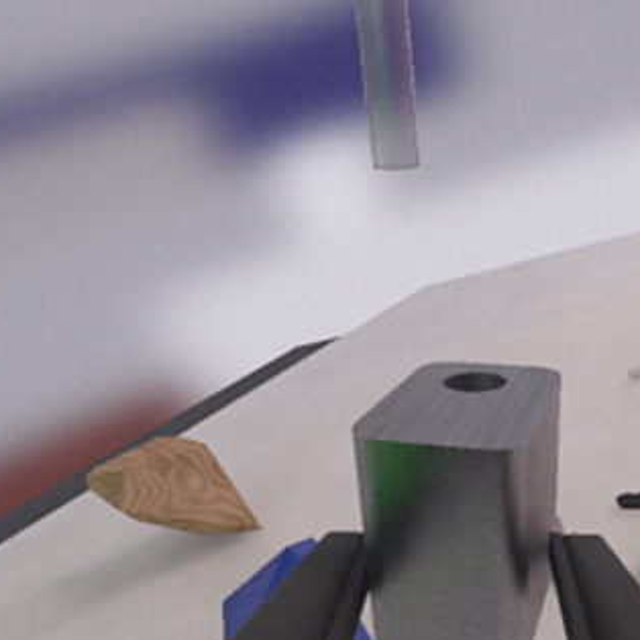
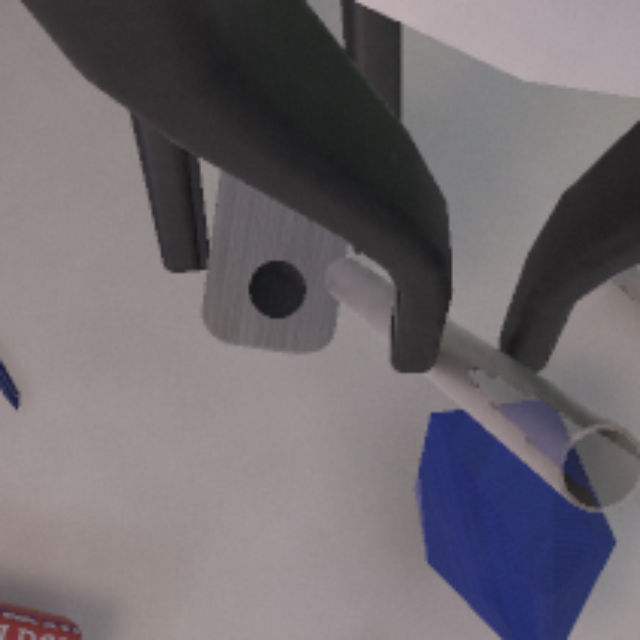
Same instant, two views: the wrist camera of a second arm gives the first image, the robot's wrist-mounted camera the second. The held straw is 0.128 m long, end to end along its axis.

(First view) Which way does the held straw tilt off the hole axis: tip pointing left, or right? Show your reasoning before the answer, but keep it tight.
Tip at (396, 167)
10 mm back along its center line: (388, 73)
If it were straight, that would be at (390, 70)
The difference has a component of 3.6 px left
At about 8.74 px/mm, that's 3.6 / 8.74 = 0.4 mm
Its back end leans asin(0.4 / 10) = 2° that way, so its tip points right
Answer: Right
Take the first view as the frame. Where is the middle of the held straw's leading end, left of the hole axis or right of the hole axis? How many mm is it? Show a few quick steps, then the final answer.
Tip at (396, 167), hole at (474, 381)
Gap along the axis ≈ 26.8 mm
Pushed straight in, it lands at (410, 381)
Its miss has a component of 64.0 px left
Scale that way ≈ 7.29 px/mm
Offset = 64.0 / 7.29 = 8.8 mm
Answer: Left, 8.8 mm
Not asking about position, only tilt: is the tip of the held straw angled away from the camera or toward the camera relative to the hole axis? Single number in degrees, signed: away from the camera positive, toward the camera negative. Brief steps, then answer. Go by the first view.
If it were straight, the held straw would be seen about 89° from end-on
It's seen about 98° from end-on
Its back end leans 98 - 89 = 9° away from the camera, so its tip points toward the camera
Answer: -9
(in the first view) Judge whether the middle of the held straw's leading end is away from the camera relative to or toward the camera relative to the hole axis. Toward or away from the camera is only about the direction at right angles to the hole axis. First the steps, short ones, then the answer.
Tip at (396, 167), hole at (474, 381)
Gap along the axis ≈ 26.8 mm
Pushed straight in, it lands at (410, 381)
Its miss has a component of 3.0 px away from the camera
Scale that way ≈ 2.23 px/mm
Offset = 3.0 / 2.23 = 1.3 mm
Answer: Away
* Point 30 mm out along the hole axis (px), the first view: (469, 136)
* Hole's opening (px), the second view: (277, 289)
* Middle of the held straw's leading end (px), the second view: (345, 278)
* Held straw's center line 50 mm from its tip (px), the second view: (403, 321)
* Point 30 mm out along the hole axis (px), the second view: (282, 277)
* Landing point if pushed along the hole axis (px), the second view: (334, 288)
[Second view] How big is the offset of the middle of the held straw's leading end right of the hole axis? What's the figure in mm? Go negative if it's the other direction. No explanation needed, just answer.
8.9
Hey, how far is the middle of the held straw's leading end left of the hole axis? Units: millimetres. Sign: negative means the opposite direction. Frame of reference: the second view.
-8.9
